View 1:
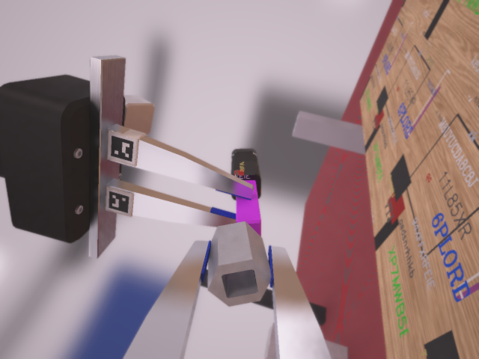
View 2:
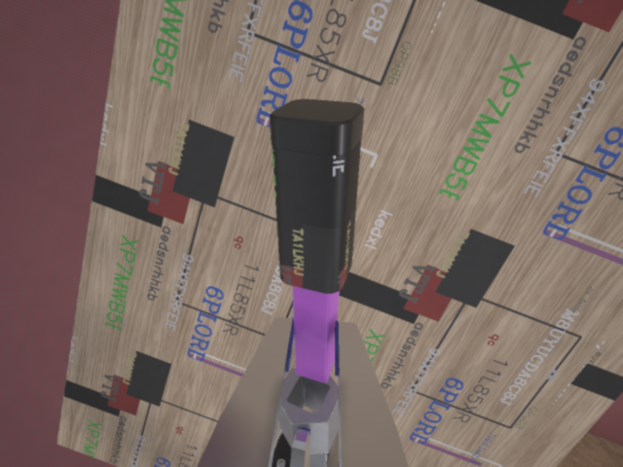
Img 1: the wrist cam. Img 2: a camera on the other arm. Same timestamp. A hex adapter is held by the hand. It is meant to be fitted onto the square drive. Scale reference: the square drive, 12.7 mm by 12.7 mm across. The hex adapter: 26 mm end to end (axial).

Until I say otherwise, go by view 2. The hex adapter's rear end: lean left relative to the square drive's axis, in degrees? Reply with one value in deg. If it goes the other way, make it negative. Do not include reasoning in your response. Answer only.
-1
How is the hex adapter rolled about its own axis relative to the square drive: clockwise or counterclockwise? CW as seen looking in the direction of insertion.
Counterclockwise
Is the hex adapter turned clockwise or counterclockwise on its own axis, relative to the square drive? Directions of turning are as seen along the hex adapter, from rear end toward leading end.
Counterclockwise
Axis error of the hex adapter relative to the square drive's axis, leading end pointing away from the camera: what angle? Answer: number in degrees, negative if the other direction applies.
-4
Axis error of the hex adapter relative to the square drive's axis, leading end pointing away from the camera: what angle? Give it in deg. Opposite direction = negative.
-4
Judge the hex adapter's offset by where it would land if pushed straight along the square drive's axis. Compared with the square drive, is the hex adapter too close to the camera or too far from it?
Too close
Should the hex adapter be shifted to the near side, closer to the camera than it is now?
No
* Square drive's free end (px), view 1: (248,232)
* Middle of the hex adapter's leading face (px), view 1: (235,242)
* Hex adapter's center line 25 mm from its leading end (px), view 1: (239,282)
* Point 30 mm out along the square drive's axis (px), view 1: (251,276)
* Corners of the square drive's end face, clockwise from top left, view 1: (238,223), (259,223), (259,240), (238,240)
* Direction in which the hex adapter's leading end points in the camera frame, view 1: [-0.09, -0.43, 0.90]
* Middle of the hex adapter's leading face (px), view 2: (308,393)
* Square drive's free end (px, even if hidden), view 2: (316,367)
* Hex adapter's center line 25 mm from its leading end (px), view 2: (310,424)
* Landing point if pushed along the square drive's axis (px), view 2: (308,381)
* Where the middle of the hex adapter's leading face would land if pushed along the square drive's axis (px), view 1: (235,233)
